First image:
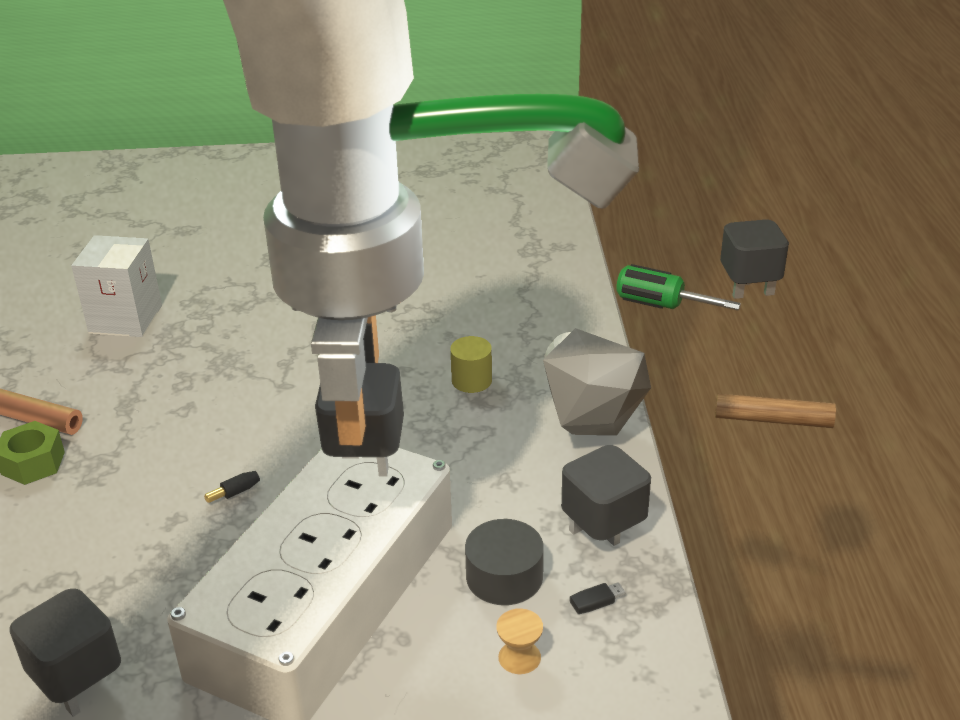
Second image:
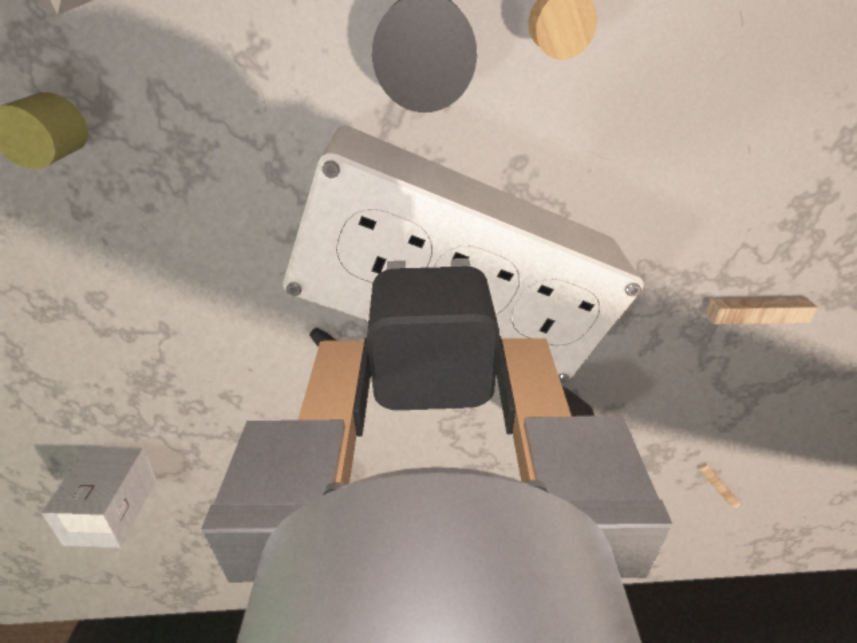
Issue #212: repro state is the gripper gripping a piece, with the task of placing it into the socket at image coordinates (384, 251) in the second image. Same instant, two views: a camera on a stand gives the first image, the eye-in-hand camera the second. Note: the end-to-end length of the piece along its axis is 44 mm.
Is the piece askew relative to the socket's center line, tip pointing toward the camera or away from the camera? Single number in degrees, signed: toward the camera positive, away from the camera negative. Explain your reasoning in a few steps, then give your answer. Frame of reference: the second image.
If it were straight, the piece would be seen about 32° from end-on
It's seen about 33° from end-on
Its tail end leans 33 - 32 = 1° away from the camera, so its tip points toward the camera
So: 1

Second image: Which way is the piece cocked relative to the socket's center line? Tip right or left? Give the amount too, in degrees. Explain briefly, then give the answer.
Tip at x=428, y=287
30 mm back along its center line: x=432, y=339
If it were straight, that would be at x=428, y=338
The difference has a component of 3.3 px right
At about 3.22 px/mm, that's 3.3 / 3.22 = 1.0 mm
Its tail end leans asin(1.0 / 30) = 2° that way, so its tip points left
So: left, 2 degrees

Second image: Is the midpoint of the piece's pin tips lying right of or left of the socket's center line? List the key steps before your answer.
Tip at x=428, y=287, socket at x=384, y=251
Gap along the axis ≈ 38.7 mm
Pushed straight in, it lands at x=428, y=238
Its miss has a component of 42.8 px right
Scale that way ≈ 2.35 px/mm
Offset = 42.8 / 2.35 = 18.2 mm
So: right

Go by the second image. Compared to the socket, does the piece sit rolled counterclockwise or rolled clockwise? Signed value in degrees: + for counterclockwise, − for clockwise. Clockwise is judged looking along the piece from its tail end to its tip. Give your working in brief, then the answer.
Across its tip, its midline runs from x=389, y=288 to x=468, y=285
Matched to the socket, that would run from x=391, y=274 to x=464, y=299
So it's rolled about 24° counterclockwise
So: 24

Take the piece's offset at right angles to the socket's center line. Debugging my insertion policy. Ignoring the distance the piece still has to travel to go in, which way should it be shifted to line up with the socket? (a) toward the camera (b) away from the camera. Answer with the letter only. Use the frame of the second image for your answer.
b

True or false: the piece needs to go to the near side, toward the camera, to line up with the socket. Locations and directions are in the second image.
False

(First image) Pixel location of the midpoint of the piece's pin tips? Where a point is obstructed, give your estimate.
x=366, y=456

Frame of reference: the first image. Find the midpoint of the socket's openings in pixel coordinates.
x=365, y=488

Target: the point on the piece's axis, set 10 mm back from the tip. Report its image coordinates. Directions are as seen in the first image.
x=364, y=440

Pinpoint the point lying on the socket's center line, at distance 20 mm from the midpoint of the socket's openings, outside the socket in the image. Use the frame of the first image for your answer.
x=363, y=459

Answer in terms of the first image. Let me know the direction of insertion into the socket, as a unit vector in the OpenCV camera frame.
[0.02, 0.80, 0.60]

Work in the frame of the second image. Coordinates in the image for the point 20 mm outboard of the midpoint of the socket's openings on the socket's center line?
x=381, y=274

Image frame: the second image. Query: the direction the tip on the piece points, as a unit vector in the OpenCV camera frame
[-0.03, -0.60, 0.80]

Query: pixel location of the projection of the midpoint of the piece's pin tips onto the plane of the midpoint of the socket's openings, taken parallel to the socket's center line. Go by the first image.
x=372, y=515
